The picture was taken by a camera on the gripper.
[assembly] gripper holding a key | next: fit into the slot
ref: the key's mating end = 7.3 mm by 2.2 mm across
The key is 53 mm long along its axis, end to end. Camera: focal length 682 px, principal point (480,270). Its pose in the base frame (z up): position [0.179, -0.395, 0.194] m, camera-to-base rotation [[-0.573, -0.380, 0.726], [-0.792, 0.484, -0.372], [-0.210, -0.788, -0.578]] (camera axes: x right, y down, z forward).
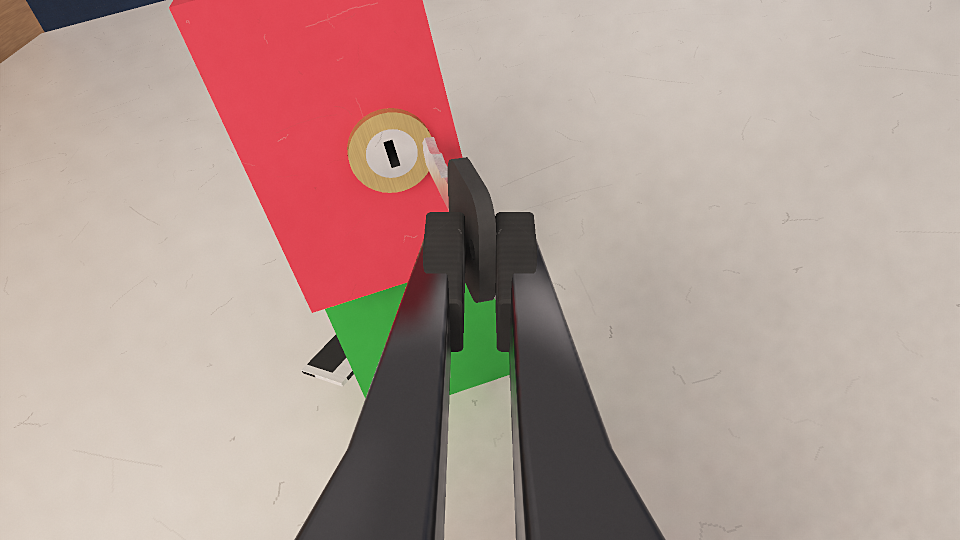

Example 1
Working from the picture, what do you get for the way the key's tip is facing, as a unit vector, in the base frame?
[0.94, -0.35, 0.03]

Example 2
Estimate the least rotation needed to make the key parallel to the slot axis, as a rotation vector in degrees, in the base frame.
[1, 1, -2]

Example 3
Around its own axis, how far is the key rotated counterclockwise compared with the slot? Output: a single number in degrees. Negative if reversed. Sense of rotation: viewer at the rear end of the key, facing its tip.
-12

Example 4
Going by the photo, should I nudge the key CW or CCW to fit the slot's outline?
Nudge it 12° CCW.

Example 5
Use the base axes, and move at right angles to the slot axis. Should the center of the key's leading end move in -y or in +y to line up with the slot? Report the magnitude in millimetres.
8.2 mm +y

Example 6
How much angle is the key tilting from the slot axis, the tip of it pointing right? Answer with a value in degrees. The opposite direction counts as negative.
-1

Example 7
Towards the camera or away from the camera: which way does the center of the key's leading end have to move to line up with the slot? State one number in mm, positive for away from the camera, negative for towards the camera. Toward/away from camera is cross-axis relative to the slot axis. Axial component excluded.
2.0

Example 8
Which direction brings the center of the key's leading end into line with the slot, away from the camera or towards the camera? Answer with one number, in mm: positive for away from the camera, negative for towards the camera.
2.0

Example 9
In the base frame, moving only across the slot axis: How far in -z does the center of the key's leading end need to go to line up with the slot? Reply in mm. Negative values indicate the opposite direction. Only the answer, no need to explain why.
2.6

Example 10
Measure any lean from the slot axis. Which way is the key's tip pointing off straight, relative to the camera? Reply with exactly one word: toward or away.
toward

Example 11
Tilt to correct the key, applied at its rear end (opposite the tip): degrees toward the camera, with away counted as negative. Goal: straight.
2°
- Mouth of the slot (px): (391,153)
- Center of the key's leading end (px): (427,145)
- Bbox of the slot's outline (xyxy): [383, 139, 400, 168]
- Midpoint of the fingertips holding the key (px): (479,236)
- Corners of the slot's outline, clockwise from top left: (383,142), (392,139), (400,165), (391,168)
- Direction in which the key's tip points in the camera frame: [-0.27, -0.55, 0.79]
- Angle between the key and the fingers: 17 degrees
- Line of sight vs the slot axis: 24 degrees
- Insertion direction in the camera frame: [-0.24, -0.53, 0.81]

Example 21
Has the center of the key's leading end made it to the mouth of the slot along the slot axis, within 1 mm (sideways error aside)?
No
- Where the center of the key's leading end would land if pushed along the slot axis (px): (422,134)
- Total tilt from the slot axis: 2 degrees
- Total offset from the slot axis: 9.2 mm
